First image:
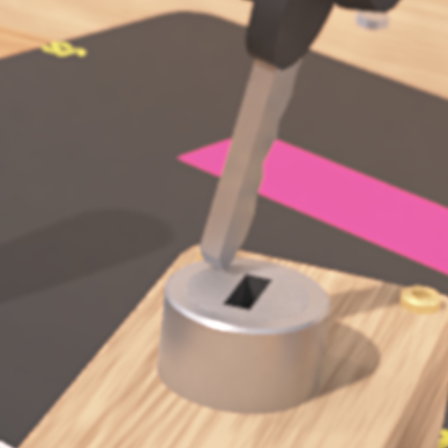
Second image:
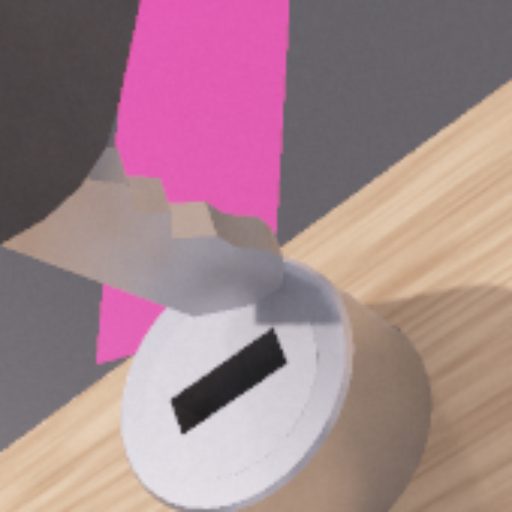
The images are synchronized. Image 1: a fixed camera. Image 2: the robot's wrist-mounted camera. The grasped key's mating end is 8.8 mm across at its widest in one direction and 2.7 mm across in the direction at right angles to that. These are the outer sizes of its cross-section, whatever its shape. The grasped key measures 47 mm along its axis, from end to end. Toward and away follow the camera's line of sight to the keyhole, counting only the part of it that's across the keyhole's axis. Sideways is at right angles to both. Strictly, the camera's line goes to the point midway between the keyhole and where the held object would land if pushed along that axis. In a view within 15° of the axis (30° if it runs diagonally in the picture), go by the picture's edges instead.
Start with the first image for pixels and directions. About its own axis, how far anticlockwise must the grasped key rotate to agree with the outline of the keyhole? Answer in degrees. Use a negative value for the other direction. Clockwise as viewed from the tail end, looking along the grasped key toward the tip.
7
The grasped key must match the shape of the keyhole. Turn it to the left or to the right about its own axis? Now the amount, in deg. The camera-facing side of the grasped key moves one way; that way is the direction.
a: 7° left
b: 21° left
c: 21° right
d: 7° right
d
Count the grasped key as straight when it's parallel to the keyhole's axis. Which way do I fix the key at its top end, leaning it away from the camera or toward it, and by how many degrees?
Away from the camera, 5°
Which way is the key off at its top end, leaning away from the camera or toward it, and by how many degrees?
Toward the camera, 5°
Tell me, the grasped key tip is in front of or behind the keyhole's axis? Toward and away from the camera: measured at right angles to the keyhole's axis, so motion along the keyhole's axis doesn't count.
behind
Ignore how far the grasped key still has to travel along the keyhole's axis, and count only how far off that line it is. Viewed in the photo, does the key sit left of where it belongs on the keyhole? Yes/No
Yes
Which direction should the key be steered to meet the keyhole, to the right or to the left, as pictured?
It should be steered to the right.
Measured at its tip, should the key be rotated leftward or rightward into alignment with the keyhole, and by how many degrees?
Rightward, 9°
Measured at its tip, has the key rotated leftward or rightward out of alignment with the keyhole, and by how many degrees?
Leftward, 9°
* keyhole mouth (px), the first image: (247, 292)
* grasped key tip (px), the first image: (218, 261)
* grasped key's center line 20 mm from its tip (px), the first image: (261, 120)
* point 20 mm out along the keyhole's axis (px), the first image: (266, 137)
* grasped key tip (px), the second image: (260, 280)
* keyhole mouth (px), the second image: (227, 382)
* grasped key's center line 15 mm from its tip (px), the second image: (139, 230)
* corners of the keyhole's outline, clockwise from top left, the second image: (169, 400), (273, 327), (288, 363), (182, 436)
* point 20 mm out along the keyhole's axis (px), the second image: (52, 274)
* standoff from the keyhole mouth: 1 mm
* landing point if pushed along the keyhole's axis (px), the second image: (264, 283)
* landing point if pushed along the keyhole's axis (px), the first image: (217, 265)
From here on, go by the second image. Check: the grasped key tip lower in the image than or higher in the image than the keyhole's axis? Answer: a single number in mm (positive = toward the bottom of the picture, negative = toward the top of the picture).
-7
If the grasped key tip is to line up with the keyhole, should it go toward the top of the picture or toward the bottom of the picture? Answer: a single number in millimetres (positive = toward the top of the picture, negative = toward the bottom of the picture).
-7
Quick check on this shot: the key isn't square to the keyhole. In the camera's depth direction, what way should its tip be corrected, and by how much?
Toward the camera, 8°
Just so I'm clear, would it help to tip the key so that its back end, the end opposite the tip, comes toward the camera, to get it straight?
No
